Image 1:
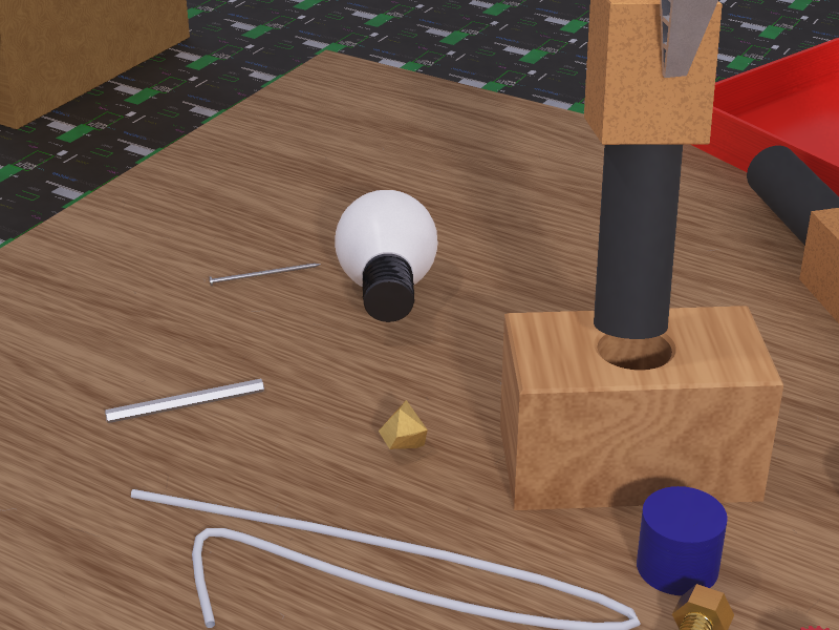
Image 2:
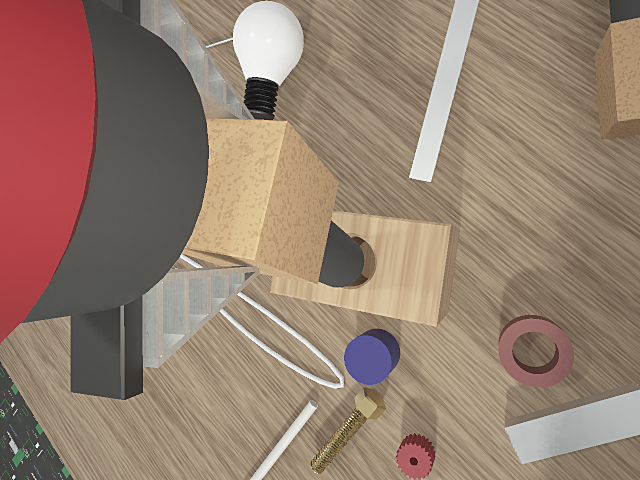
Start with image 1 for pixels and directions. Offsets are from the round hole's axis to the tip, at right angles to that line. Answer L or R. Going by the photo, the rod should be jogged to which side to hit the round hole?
R
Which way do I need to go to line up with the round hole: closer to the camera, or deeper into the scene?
Deeper into the scene.
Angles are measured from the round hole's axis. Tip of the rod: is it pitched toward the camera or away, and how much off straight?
Toward, 12°
